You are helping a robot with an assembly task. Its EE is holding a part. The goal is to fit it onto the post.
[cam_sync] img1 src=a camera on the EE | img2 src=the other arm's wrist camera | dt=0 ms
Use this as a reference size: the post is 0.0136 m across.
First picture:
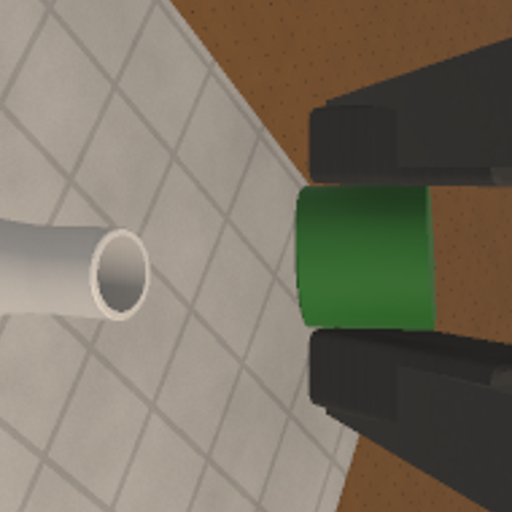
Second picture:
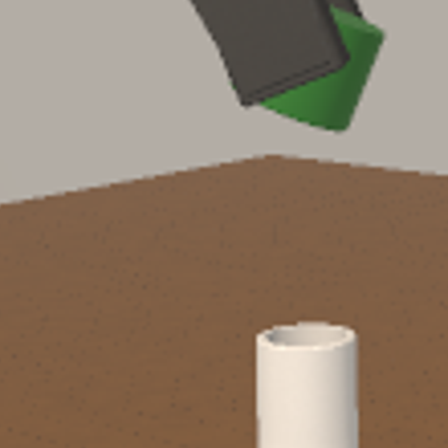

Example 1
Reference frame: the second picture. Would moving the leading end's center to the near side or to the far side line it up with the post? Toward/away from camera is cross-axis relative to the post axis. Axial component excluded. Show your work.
The second picture: leading end at [288, 107], post at [306, 335]
The first picture: leading end at [304, 256], post at [122, 273]
Let g be the gap along the axis, d the offset away from the second picture's camera, and s the offset to the right in the second picture
s ≈ -1.8 mm
In the second picture it looks 30.7 mm out along the axis: 0.97 g + 0.24 d = 30.7
In the first picture it looks -3.4 mm across the axis (down is positive): -0.97 d - 0.23 s = -3.4
Solving: g = 30.7 mm, d = 3.9 mm
=> Near side
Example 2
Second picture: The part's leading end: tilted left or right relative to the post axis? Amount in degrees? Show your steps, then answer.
Leading end at [288, 107]
10 mm back along its center line: [315, 40]
If it were straight, that would be at [287, 35]
The difference has a component of 28.2 px right
At about 7.27 px/mm, that's 28.2 / 7.27 = 3.9 mm
Its tail end leans asin(3.9 / 10) = 23° that way, so its leading end points left
=> Left, 23°
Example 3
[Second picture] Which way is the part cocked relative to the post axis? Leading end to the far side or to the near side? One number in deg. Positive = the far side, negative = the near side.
2
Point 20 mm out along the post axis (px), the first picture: [241, 280]
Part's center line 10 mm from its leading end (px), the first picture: [391, 256]
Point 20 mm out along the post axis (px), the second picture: [303, 188]
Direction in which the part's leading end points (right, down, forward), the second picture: [-0.37, 0.93, 0.01]
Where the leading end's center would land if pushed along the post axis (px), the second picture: [293, 329]
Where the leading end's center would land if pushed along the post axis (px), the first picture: [111, 249]
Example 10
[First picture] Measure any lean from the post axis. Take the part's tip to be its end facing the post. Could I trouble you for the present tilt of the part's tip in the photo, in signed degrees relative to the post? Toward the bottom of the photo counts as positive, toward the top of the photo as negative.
+3°
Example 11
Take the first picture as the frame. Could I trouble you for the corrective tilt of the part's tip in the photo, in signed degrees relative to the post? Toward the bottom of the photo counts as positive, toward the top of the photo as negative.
-3°
